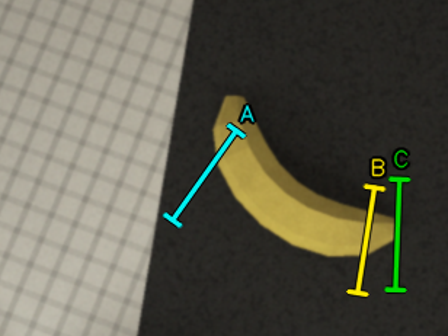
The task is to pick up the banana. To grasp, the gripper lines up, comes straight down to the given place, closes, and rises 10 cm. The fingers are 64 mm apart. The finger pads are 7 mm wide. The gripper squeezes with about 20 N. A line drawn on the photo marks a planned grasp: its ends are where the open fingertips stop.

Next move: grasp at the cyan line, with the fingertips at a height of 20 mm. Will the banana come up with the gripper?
No.
